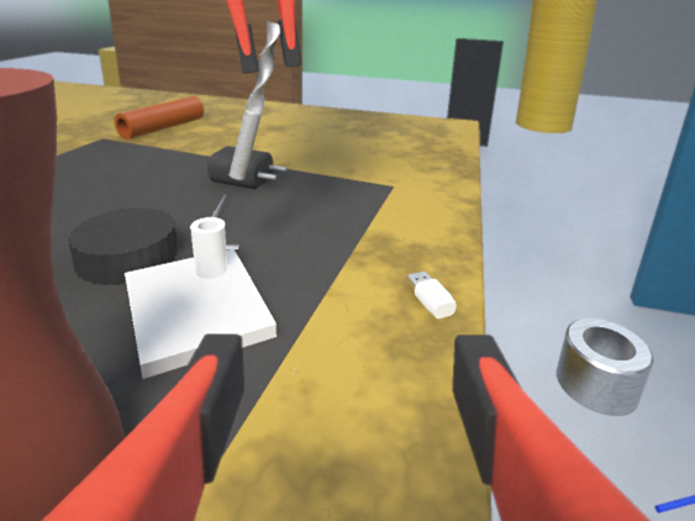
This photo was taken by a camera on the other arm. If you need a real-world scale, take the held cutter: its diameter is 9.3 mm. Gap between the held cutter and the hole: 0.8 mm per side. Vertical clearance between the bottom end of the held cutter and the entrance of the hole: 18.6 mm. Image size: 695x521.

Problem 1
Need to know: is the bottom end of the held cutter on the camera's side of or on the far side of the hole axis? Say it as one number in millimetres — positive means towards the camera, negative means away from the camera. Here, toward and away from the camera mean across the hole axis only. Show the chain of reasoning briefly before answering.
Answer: Lower end at (236, 177), hole at (207, 225)
Gap along the axis ≈ 18.6 mm
Pushed straight in, it lands at (238, 206)
Its miss has a component of 15.7 px away from the camera
Scale that way ≈ 0.8 px/mm
Offset = 15.7 / 0.8 = 19.6 mm
=> -19.6

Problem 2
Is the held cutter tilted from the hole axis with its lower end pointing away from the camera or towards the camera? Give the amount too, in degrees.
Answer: 4° towards

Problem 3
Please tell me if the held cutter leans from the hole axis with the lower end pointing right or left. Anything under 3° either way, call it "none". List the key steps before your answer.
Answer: Lower end at (236, 177)
50 mm back along its center line: (257, 94)
If it were straight, that would be at (231, 92)
The difference has a component of 26.3 px right
At about 1.86 px/mm, that's 26.3 / 1.86 = 14.1 mm
Its upper end leans asin(14.1 / 50) = 16° that way, so its lower end points left
=> left

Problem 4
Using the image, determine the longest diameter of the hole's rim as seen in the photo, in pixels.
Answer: 21

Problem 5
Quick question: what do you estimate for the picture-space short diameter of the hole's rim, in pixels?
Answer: 9

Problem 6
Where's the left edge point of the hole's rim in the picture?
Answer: (197, 226)

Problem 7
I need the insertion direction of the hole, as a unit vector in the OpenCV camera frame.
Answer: [-0.03, 0.93, 0.38]

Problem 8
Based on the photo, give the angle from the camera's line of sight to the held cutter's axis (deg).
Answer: 72

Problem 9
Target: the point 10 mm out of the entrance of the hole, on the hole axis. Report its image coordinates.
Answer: (206, 209)

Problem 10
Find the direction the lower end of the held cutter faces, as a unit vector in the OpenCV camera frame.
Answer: [-0.29, 0.93, 0.23]

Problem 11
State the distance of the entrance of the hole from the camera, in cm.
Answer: 27.5 cm

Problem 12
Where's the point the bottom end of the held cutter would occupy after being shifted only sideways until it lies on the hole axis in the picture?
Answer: (205, 194)
